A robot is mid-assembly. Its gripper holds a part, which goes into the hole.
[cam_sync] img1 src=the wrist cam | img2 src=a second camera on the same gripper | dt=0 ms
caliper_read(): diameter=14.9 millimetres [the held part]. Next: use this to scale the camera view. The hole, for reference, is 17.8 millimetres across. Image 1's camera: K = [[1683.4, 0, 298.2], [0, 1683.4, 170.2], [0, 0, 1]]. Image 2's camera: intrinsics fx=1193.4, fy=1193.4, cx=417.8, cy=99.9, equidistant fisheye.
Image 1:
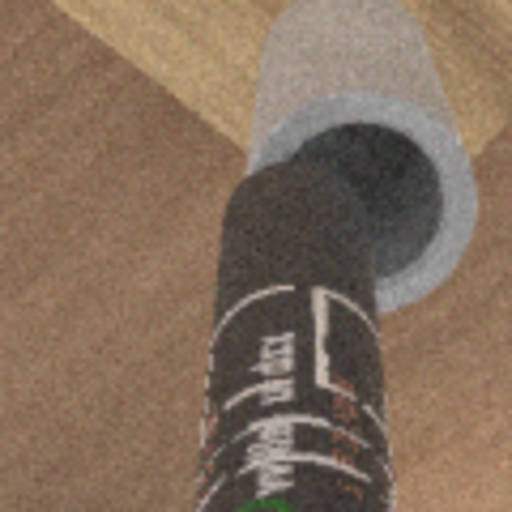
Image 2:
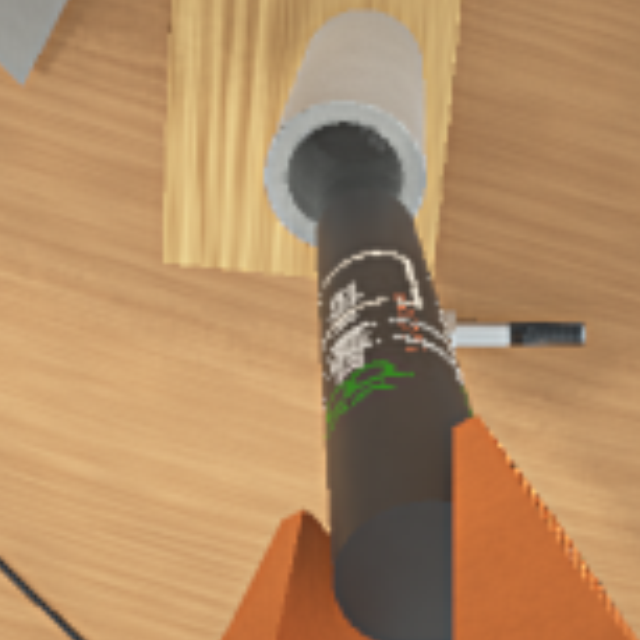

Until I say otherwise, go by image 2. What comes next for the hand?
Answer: Swing the part's rear end 5° left and 5° to the far side, pivoting on its leading end. Shift the part 4.3 mm left and 5.2 mm to the near side. Then guide it straight in.
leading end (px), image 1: (295, 228)
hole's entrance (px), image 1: (360, 205)
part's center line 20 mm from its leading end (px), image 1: (295, 318)
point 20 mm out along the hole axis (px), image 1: (366, 266)
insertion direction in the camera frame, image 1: [0.01, -0.27, 0.96]
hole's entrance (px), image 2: (344, 179)
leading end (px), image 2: (366, 236)
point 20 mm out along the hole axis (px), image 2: (336, 228)
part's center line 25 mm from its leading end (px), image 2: (376, 298)
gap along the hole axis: 8.8 mm
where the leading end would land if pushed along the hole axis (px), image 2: (368, 215)
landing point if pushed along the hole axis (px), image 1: (296, 203)

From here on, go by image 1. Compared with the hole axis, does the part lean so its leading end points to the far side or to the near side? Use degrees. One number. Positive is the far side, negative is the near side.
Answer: -7

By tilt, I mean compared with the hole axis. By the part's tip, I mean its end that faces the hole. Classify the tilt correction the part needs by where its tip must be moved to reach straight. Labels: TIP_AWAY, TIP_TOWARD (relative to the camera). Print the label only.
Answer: TIP_AWAY

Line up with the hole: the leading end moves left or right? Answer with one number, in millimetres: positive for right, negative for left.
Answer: +6.8

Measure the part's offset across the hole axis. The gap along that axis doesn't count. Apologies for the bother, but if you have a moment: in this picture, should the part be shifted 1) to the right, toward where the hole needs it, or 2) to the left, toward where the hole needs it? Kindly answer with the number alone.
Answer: 1
